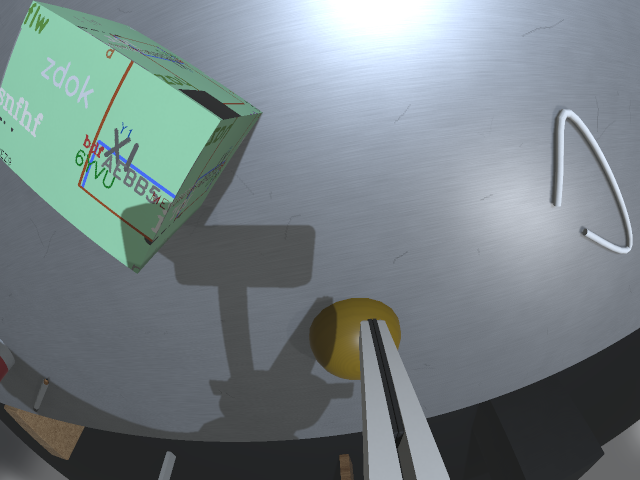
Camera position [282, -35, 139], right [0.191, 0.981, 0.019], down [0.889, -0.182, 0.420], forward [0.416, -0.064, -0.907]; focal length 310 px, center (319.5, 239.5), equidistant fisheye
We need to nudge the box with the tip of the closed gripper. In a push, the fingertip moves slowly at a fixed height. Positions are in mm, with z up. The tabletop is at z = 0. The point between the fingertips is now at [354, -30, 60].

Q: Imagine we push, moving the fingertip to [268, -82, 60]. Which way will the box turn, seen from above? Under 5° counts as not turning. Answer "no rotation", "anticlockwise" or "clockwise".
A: anticlockwise

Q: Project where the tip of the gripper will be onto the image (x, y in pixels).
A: [136, 101]

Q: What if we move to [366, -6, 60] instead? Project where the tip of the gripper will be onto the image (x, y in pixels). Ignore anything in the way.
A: [437, 337]

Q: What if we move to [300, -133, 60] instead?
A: [60, 239]
